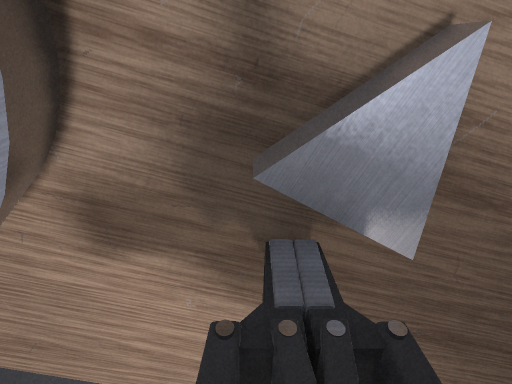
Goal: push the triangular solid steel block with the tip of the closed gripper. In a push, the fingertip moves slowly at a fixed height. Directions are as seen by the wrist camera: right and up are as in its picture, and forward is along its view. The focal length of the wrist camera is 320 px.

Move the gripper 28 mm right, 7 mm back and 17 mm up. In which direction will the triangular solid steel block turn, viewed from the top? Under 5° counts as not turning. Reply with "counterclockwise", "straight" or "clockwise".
counterclockwise

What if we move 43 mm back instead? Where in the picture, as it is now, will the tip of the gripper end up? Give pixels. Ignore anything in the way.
(311, 297)

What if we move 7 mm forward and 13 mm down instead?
(288, 288)
